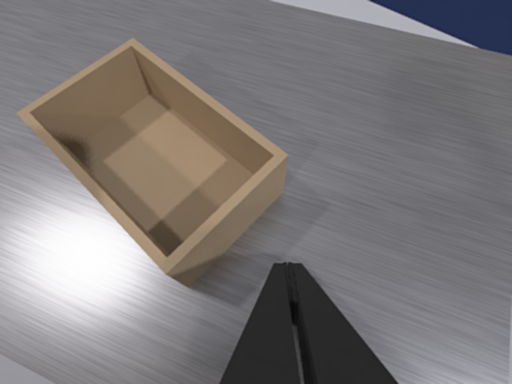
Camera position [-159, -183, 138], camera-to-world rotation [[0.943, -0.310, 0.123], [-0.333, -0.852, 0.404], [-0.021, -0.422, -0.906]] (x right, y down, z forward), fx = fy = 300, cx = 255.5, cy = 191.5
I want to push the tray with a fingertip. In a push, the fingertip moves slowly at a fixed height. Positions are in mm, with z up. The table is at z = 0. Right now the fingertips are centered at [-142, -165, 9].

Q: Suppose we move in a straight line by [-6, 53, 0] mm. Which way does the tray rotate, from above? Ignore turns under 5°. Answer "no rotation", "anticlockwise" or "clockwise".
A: anticlockwise
